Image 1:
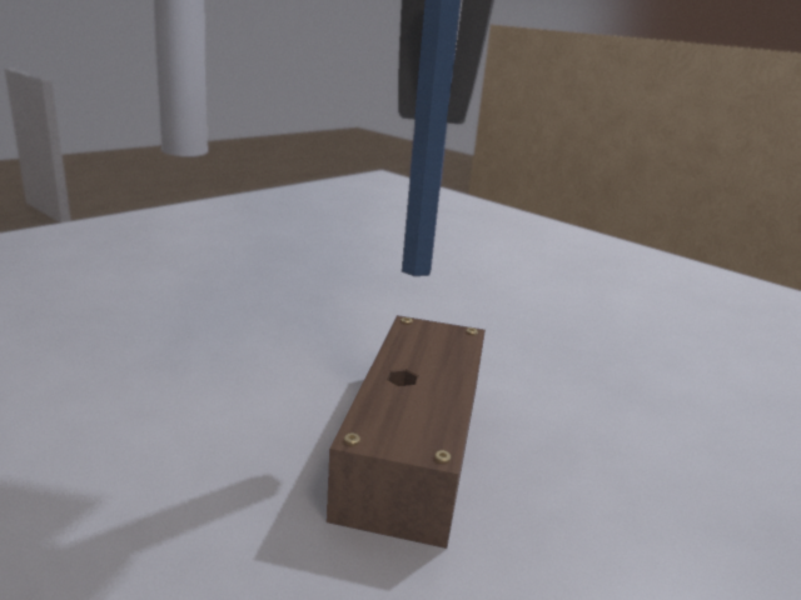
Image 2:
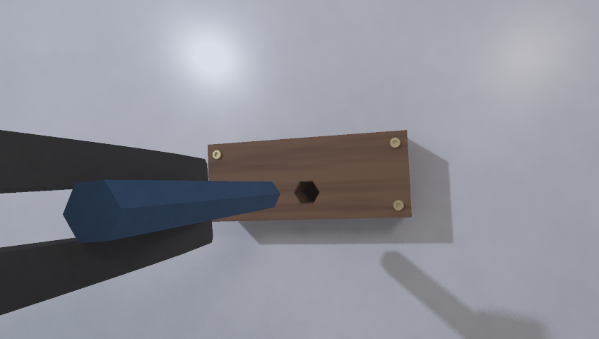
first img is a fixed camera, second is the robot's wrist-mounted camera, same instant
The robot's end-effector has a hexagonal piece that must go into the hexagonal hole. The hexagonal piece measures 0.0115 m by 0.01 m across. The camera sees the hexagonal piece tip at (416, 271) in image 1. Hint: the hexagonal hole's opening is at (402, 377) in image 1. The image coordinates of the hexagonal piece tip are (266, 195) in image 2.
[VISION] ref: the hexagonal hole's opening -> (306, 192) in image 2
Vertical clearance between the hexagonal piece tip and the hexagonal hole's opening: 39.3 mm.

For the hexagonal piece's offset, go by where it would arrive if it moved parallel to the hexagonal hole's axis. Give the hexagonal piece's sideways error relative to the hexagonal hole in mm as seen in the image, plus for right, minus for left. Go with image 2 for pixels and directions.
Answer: -6.9 mm
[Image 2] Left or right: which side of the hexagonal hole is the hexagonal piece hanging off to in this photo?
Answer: left
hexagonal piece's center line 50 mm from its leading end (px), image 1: (431, 124)
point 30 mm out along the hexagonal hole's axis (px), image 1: (409, 302)
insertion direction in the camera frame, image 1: [-0.08, 0.91, 0.41]
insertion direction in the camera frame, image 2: [0.24, 0.03, 0.97]
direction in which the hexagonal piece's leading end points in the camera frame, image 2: [0.24, 0.03, 0.97]
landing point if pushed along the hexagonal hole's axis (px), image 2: (292, 192)
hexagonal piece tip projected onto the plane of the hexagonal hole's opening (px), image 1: (406, 368)
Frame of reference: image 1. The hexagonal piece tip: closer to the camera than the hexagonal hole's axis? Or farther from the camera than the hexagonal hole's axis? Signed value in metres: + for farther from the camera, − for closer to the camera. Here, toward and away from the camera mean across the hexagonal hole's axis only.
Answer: 0.0068
